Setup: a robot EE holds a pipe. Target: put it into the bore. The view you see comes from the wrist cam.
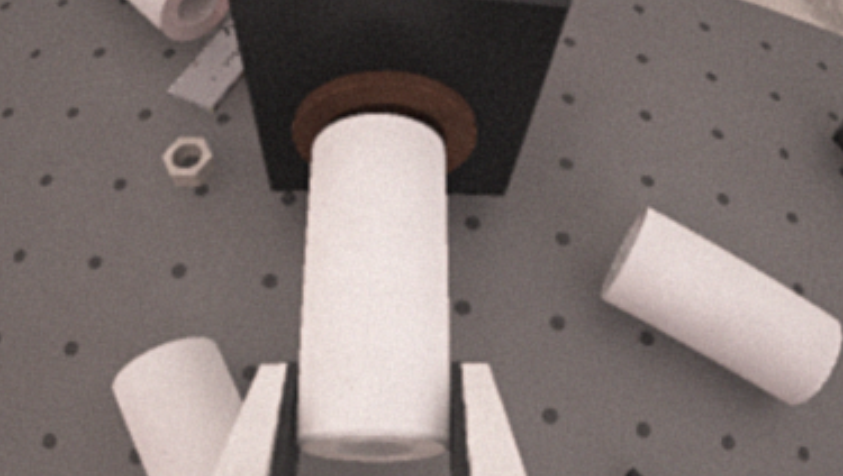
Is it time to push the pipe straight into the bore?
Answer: No. Shift the pipe 0.1 cm right and 1.0 cm farther from the camera. Then push it straight in.
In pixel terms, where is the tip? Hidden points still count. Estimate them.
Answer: (378, 153)
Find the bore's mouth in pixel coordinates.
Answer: (384, 140)
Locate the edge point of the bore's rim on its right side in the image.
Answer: (446, 142)
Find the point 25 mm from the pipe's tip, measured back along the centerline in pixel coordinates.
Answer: (376, 259)
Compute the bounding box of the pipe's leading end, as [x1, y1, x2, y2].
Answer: [313, 114, 444, 186]
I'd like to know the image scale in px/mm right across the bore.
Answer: 4.4
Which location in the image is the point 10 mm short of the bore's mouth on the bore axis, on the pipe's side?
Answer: (383, 176)
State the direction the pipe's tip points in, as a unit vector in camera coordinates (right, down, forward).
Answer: [0.00, -0.97, 0.23]
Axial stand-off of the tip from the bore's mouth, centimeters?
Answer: 1.1 cm
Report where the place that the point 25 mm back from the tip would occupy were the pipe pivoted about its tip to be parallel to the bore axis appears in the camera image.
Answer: (376, 259)
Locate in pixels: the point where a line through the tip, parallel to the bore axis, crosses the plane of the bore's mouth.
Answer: (379, 113)
